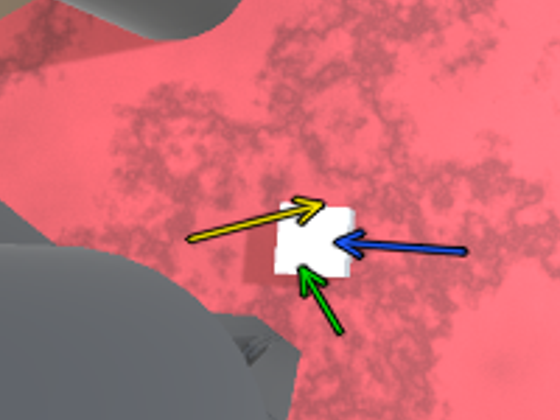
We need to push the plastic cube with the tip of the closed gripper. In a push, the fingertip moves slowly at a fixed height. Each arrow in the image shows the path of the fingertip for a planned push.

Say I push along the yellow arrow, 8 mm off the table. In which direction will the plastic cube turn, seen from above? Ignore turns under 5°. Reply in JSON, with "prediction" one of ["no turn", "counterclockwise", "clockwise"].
{"prediction": "clockwise"}
